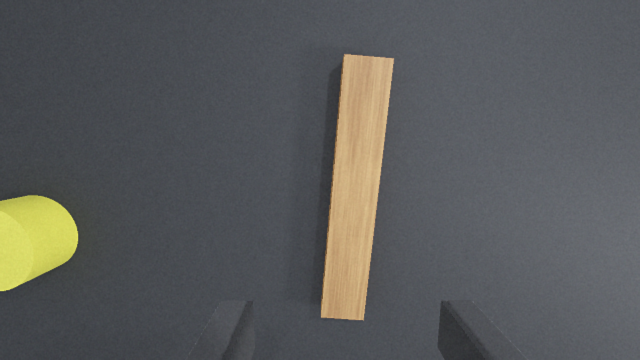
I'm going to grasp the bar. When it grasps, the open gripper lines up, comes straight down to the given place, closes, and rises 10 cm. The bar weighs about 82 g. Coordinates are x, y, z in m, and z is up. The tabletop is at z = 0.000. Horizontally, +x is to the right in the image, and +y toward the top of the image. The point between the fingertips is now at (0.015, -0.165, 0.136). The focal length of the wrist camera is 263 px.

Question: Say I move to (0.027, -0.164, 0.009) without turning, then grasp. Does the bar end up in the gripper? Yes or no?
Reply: Yes

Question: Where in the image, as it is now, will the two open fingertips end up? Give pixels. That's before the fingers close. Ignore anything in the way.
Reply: (305, 217) and (385, 217)

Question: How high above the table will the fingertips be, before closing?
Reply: 0.009 m

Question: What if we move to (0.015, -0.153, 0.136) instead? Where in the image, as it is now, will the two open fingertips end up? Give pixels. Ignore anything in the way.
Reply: (252, 292) and (441, 291)

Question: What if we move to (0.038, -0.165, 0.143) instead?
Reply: (317, 336) and (514, 336)

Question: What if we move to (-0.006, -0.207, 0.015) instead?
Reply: (266, 268) and (346, 268)
